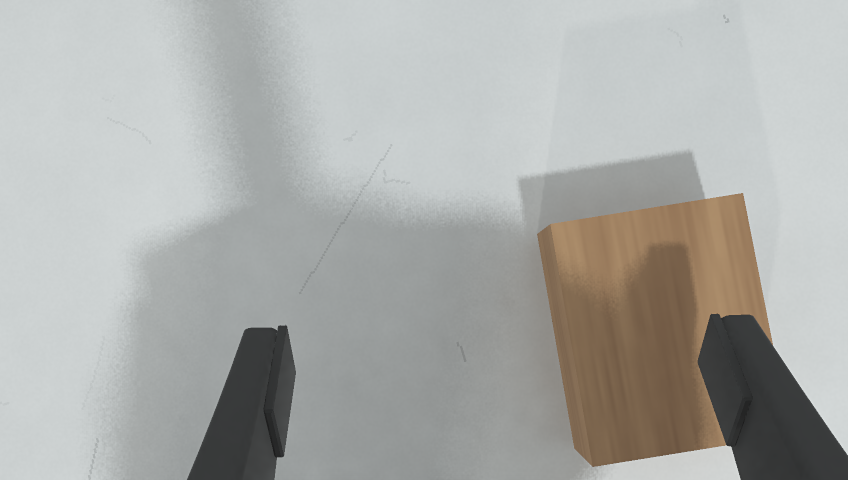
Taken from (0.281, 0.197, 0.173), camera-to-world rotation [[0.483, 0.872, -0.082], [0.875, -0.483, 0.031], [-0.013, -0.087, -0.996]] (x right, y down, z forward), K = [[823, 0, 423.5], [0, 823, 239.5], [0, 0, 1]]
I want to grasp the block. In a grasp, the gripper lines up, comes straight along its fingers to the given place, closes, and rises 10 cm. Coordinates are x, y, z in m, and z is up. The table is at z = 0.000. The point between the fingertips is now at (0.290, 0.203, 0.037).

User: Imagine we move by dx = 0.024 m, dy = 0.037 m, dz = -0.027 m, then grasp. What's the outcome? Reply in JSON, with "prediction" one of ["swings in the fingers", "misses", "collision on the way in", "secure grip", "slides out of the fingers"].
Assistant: {"prediction": "secure grip"}

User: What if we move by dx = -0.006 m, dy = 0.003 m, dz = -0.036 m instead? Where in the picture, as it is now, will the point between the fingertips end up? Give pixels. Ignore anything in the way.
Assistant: (480, 303)

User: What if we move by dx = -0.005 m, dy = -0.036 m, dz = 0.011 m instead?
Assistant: (277, 433)

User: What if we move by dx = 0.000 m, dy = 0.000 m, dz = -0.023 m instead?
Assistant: (487, 338)

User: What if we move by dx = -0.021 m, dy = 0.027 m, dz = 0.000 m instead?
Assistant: (576, 152)

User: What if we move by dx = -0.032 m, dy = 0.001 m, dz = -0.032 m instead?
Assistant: (413, 195)
